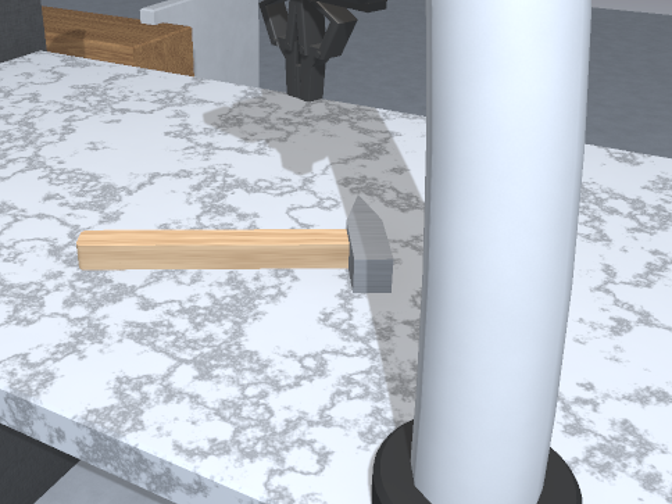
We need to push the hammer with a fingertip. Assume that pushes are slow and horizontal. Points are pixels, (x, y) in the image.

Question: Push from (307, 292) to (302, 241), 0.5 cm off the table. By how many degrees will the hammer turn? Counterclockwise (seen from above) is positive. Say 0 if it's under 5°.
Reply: -41
